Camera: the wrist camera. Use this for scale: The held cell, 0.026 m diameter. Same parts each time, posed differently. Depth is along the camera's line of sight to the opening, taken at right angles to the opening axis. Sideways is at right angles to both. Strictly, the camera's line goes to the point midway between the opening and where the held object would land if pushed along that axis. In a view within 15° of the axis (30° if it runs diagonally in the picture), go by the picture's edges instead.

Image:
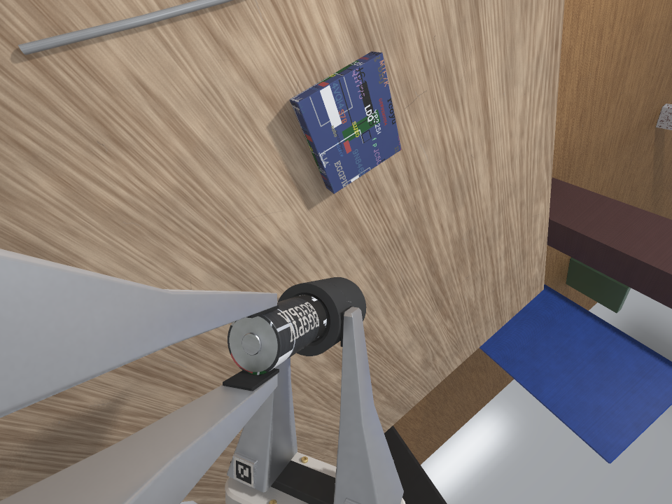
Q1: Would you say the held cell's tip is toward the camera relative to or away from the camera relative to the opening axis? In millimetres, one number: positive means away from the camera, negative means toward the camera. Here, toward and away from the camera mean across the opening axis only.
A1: -2.6

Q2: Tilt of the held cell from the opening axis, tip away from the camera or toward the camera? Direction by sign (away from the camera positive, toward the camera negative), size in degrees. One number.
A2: 2
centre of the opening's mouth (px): (305, 319)
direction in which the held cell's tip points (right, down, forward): [0.36, 0.00, 0.93]

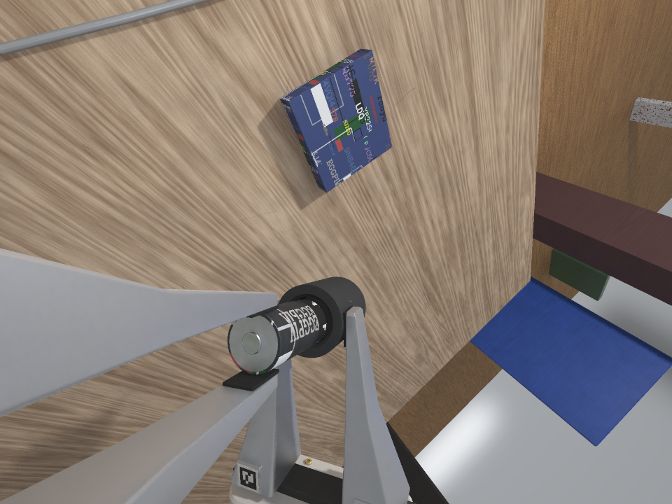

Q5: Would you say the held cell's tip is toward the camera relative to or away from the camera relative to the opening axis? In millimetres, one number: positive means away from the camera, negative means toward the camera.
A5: 0.3

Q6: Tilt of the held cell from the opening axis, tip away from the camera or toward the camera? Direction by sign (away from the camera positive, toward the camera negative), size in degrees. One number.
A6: 2
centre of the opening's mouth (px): (307, 321)
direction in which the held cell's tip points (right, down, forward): [0.35, 0.06, 0.93]

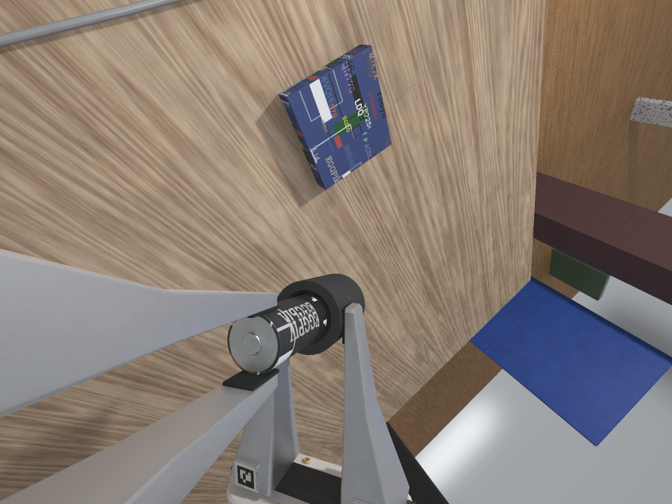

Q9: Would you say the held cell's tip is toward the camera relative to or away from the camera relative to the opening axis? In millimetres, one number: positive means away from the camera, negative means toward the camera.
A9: 0.1

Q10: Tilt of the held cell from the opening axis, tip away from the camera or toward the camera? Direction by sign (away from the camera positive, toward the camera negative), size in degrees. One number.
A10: 0
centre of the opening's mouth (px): (305, 317)
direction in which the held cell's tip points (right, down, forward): [0.36, 0.00, 0.93]

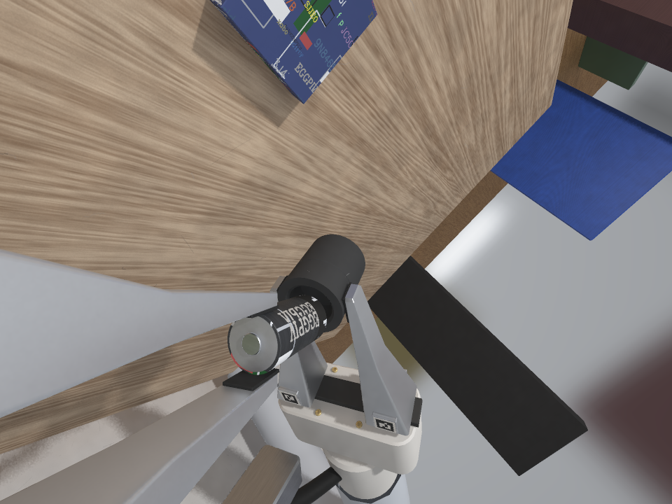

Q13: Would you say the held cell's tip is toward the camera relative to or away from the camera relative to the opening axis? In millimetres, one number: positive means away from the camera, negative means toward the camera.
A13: -1.9

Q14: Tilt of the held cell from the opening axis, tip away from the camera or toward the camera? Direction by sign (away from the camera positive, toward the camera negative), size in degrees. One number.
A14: 27
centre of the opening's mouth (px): (309, 306)
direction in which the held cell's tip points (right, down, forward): [0.36, 0.00, 0.93]

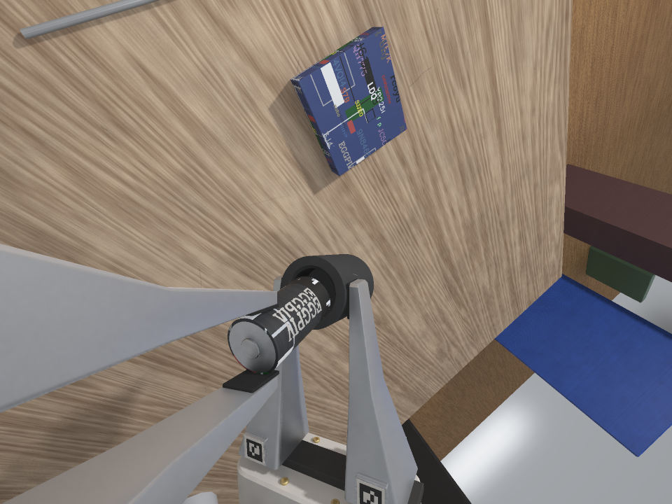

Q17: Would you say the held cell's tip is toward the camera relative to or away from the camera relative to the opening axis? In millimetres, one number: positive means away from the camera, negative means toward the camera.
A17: -0.2

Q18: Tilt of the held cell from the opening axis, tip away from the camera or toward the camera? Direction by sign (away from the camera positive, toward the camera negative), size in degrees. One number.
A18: -5
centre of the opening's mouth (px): (310, 292)
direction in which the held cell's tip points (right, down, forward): [0.42, -0.27, 0.87]

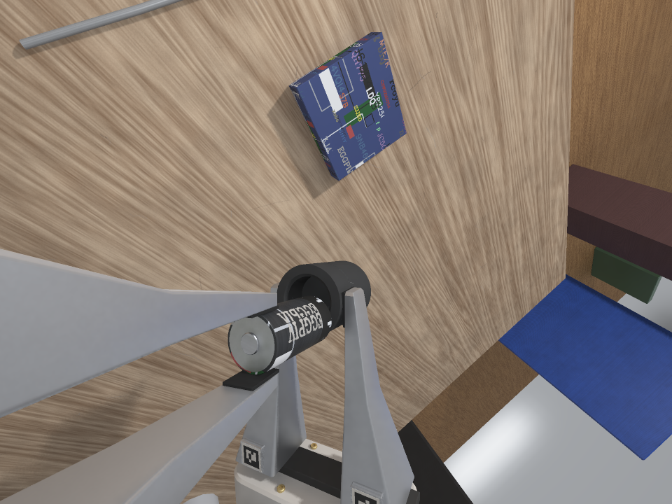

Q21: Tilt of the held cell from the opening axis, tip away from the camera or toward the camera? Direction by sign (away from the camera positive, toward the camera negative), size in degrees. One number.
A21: 0
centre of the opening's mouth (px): (306, 301)
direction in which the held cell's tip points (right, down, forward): [0.44, 0.01, 0.90]

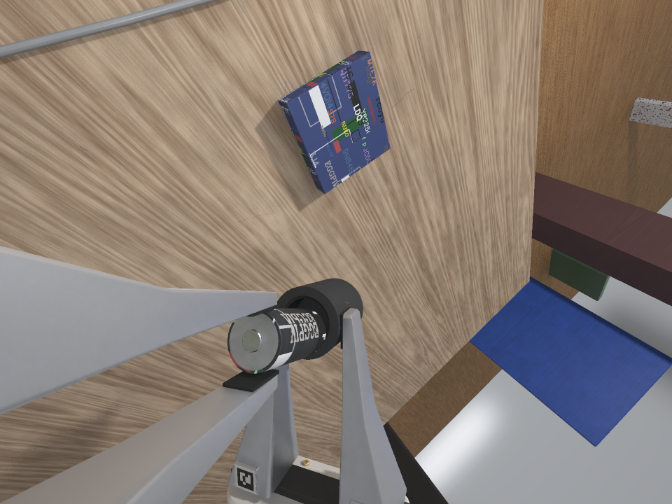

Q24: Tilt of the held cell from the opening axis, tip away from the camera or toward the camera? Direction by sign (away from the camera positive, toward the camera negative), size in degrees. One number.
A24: 6
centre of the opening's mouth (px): (304, 322)
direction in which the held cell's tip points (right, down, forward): [0.35, 0.18, 0.92]

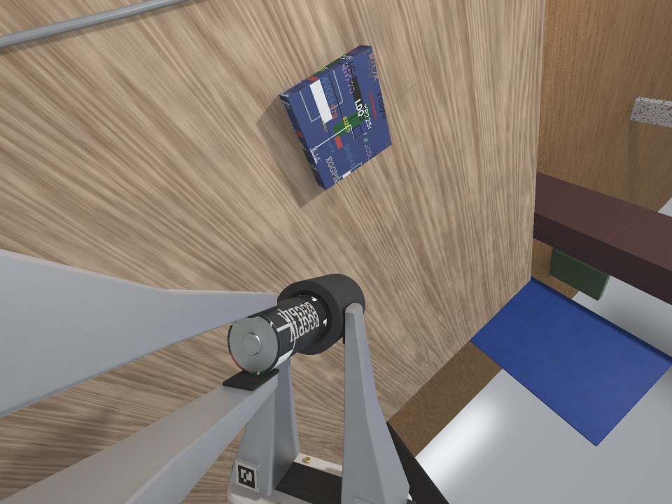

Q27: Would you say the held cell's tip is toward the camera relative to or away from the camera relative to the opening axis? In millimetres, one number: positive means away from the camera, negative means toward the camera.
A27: 0.0

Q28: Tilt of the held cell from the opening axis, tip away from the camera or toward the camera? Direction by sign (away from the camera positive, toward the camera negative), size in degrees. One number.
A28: 0
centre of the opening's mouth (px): (306, 317)
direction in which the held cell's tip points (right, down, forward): [0.36, 0.00, 0.93]
